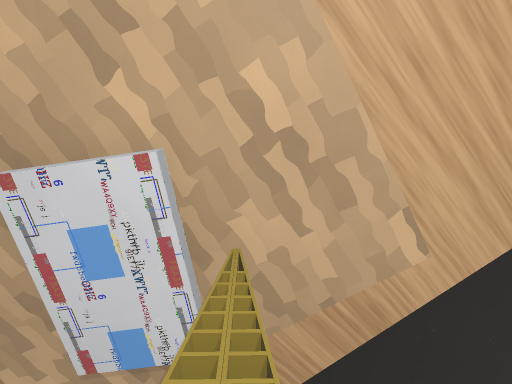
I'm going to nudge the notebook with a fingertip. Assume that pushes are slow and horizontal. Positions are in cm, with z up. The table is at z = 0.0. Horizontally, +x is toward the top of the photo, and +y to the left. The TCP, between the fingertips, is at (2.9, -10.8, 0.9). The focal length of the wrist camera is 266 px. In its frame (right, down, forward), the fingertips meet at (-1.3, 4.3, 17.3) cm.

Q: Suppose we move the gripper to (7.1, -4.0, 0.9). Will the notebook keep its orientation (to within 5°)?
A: No
